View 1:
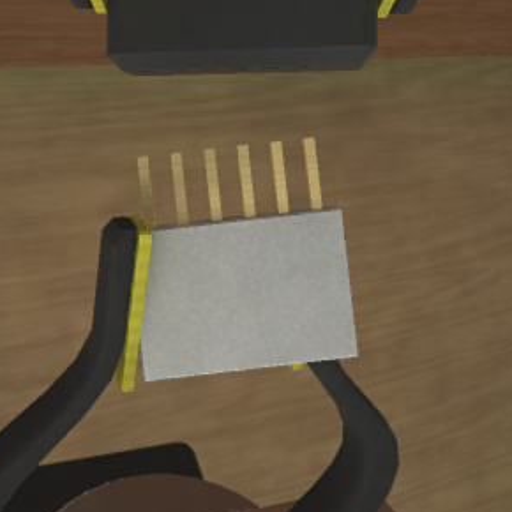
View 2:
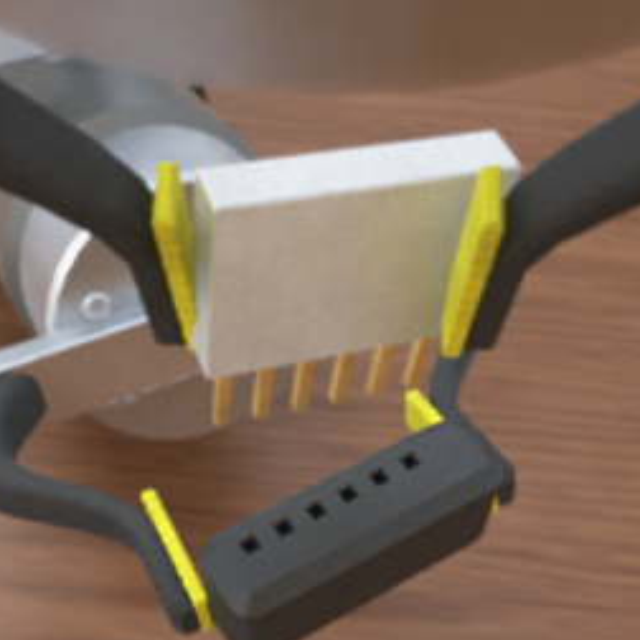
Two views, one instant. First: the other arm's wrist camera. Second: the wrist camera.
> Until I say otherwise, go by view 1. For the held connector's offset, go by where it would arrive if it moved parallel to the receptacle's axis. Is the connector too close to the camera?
Yes.
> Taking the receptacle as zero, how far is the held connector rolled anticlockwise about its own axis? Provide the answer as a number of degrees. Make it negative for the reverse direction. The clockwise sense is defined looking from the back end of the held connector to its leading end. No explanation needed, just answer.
-12
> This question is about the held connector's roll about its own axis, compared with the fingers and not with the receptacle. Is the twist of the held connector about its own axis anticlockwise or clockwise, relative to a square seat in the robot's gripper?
anticlockwise
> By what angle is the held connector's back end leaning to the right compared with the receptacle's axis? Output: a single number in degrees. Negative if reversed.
6
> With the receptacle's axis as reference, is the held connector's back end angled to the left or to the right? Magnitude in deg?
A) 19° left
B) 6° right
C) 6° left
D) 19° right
B
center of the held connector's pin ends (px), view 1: (225, 147)
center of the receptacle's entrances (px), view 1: (223, 69)
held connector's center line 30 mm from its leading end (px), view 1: (247, 344)
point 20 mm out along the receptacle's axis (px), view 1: (223, 192)
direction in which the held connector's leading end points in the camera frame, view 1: [-0.11, -0.99, 0.02]
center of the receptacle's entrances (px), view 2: (332, 501)
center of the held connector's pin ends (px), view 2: (317, 402)
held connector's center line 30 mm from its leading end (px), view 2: (358, 191)
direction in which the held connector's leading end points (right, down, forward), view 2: [-0.10, 0.53, 0.84]
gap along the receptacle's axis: 12.8 mm
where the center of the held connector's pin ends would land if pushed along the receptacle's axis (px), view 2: (314, 463)
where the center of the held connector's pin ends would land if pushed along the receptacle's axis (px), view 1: (225, 63)
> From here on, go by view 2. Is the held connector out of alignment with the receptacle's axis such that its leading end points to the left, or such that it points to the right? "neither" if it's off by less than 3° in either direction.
left
